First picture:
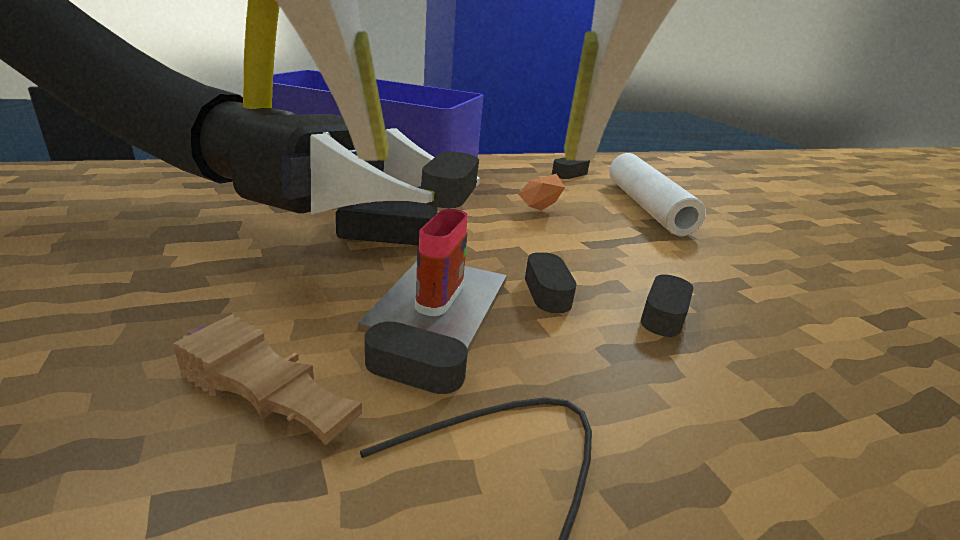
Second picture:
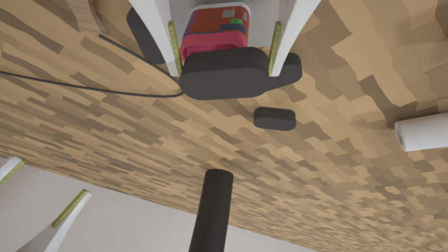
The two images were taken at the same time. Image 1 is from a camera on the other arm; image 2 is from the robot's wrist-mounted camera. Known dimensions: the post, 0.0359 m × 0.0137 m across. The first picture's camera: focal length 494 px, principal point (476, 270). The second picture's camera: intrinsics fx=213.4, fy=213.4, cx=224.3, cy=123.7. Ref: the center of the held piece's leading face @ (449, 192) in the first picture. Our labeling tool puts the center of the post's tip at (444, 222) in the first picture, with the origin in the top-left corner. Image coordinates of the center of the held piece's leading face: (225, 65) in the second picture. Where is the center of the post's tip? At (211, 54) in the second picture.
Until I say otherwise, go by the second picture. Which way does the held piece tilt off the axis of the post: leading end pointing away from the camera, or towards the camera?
towards

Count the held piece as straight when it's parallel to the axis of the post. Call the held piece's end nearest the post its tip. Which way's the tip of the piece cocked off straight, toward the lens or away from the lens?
Toward

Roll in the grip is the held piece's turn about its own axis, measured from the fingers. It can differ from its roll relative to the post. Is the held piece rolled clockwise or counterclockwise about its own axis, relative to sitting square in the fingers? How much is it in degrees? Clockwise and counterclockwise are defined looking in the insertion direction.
counterclockwise, 13 degrees

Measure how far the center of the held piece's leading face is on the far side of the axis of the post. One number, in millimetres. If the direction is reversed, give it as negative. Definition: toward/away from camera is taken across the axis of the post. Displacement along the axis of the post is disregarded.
-4.8

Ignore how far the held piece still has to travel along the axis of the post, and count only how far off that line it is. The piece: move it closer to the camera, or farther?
Farther

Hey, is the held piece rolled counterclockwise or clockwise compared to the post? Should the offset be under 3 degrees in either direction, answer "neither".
counterclockwise

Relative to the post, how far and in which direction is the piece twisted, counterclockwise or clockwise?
It's twisted 4° counterclockwise.

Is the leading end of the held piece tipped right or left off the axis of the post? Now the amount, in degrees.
left, 1 degree
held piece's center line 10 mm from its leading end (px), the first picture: (451, 170)
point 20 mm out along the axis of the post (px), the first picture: (447, 179)
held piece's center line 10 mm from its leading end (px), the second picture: (223, 80)
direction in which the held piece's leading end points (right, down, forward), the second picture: [0.11, -0.85, 0.52]
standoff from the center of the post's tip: 11.2 mm
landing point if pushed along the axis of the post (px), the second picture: (228, 51)
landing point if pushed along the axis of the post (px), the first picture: (447, 214)
